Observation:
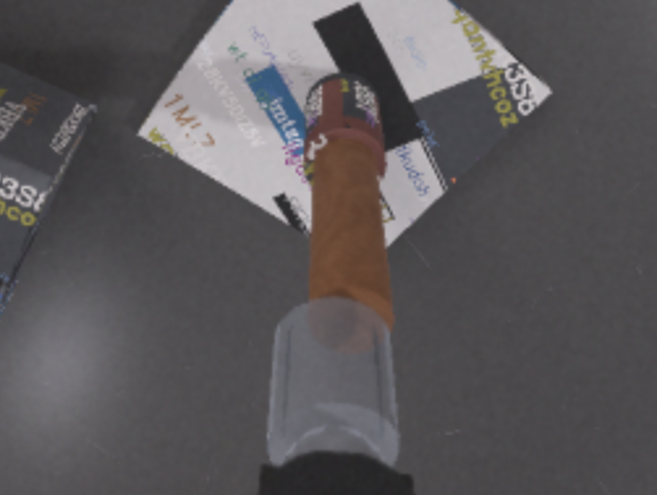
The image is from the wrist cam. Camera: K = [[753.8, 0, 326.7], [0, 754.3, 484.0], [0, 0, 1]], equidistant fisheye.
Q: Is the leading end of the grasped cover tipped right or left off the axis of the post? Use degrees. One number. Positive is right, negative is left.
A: 0.0
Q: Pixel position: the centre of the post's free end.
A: [350, 321]
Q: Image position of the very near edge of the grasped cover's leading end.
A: [330, 296]
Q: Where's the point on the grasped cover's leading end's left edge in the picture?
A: [274, 343]
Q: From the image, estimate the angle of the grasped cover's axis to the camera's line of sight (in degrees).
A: 40.8°
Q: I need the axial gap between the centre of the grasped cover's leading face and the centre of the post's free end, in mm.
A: 5.7 mm
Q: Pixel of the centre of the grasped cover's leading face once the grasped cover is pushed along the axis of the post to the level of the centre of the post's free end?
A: [332, 320]
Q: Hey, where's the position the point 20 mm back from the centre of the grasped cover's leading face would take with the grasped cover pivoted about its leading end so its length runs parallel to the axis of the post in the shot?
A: [333, 430]
